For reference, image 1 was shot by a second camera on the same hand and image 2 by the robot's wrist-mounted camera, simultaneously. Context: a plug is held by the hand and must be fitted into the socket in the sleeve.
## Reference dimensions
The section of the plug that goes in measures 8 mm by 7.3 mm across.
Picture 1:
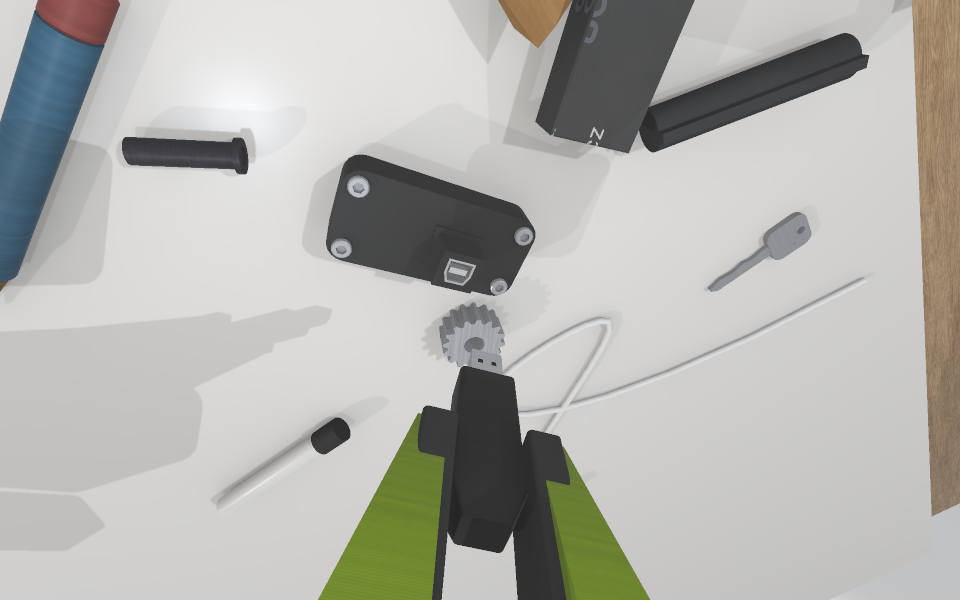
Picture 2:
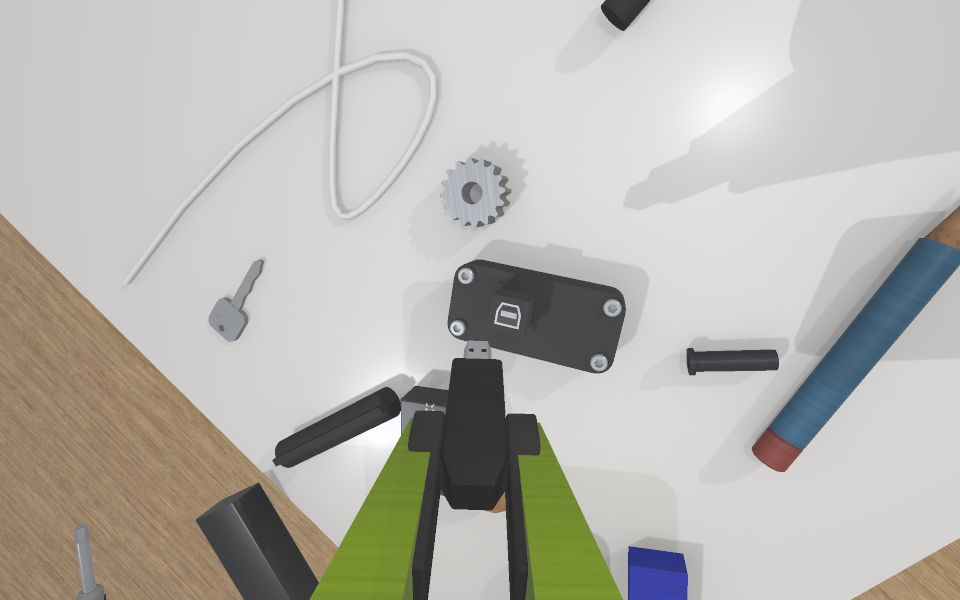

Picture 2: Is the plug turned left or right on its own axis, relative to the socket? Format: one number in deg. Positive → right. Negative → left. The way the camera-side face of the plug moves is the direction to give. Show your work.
Across its tip, its midline runs from (464, 350) to (491, 351)
Matched to the socket, that would run from (464, 349) to (491, 353)
So it's rolled about 6° left
Final answer: -6
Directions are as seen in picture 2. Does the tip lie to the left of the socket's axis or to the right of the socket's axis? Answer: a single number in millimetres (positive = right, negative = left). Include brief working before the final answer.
Tip at (477, 351), socket at (508, 315)
Gap along the axis ≈ 45.7 mm
Pushed straight in, it lands at (509, 315)
Its miss has a component of 1.7 px right
Scale that way ≈ 2.51 px/mm
Offset = 1.7 / 2.51 = 0.7 mm
Final answer: 0.7
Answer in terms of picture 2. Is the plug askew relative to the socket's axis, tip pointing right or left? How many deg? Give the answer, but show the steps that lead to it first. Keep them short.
Tip at (477, 351)
50 mm back along its center line: (473, 481)
If it were straight, that would be at (405, 431)
The difference has a component of 62.6 px right
At about 4.94 px/mm, that's 62.6 / 4.94 = 12.7 mm
Its back end leans asin(12.7 / 50) = 15° that way, so its tip points left
Final answer: left, 15°
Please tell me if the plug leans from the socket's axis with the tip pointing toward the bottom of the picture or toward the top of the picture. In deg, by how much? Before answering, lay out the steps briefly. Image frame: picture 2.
Tip at (477, 351)
50 mm back along its center line: (473, 481)
If it were straight, that would be at (405, 431)
The difference has a component of 48.5 px toward the bottom of the picture
At about 4.72 px/mm, that's 48.5 / 4.72 = 10.3 mm
Its back end leans asin(10.3 / 50) = 12° that way, so its tip points toward the top of the picture
Final answer: up, 12°
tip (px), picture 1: (483, 363)
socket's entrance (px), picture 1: (458, 272)
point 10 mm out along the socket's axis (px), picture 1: (463, 289)
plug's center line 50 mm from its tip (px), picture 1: (482, 514)
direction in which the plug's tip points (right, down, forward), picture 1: [0.00, -0.36, 0.93]
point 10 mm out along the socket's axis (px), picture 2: (502, 321)
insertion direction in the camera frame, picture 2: [0.26, -0.20, 0.95]
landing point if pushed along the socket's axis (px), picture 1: (456, 272)
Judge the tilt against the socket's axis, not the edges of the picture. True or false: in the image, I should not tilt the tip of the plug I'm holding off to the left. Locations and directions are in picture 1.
False
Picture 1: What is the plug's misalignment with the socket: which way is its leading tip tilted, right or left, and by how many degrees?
Right, 8 degrees
